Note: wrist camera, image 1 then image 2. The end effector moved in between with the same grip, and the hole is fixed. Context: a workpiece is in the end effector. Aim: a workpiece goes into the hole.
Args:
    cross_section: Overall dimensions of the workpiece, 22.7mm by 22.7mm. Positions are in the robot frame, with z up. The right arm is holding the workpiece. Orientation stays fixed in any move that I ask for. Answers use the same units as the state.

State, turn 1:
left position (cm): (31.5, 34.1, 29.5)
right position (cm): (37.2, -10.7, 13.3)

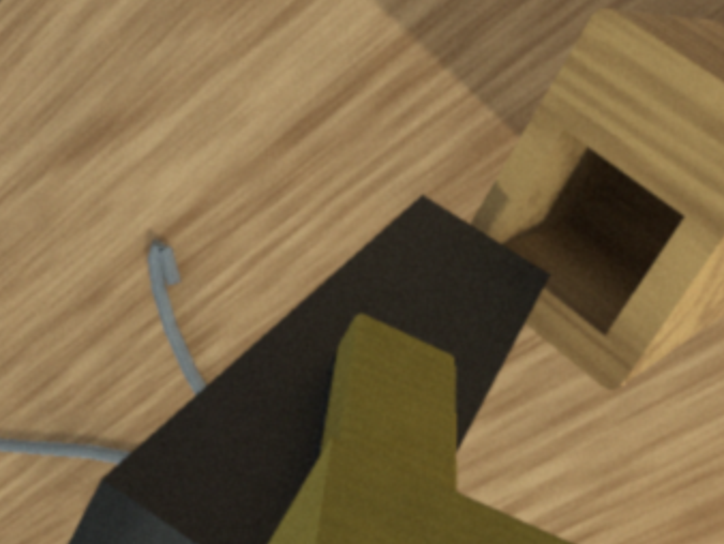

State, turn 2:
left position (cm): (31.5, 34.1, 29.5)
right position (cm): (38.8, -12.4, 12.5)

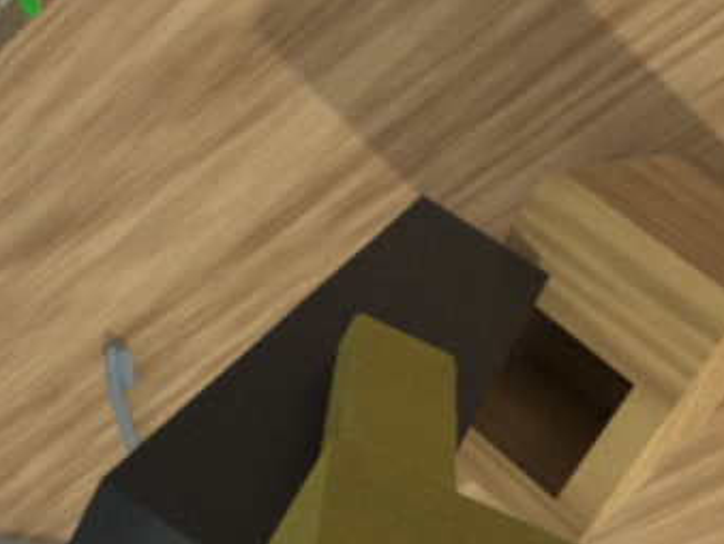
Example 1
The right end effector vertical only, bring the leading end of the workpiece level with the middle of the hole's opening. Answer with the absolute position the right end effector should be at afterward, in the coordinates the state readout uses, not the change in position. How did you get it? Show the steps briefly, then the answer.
Now at (38.8, -12.4, 12.5)
Move by (0.0, 0.0, -0.5)
x: 38.8 + 0.0 = 38.8
y: -12.4 + 0.0 = -12.4
z: 12.5 - 0.5 = 12.0
So: (38.8, -12.4, 12.0)
